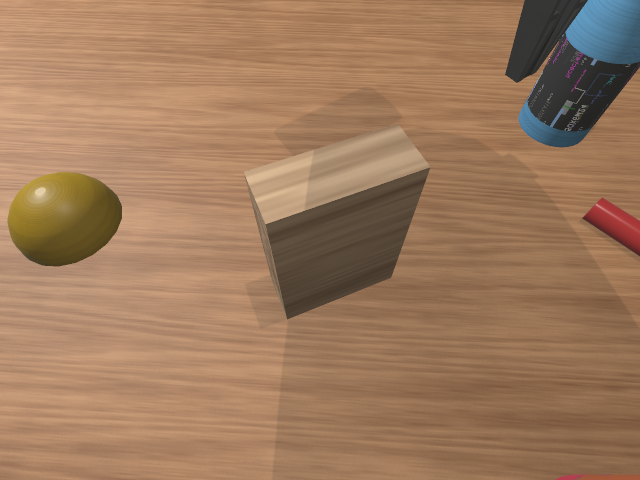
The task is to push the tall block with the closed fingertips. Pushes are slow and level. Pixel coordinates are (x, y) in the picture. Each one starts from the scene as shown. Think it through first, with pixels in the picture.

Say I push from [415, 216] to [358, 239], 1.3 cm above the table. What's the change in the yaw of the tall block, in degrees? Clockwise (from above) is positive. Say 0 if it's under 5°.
Center of mass: [333, 236]
Looking along the push, its line passes 1.1 cm right of the center of mass.
Pushing on the right turns it counterclockwise.
Answer: -14

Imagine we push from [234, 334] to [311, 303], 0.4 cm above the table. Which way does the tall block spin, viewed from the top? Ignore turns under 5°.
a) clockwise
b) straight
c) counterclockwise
Center of mass: [333, 236]
Looking along the push, its line passes 1.1 cm right of the center of mass.
Pushing on the right turns it counterclockwise.
Answer: c
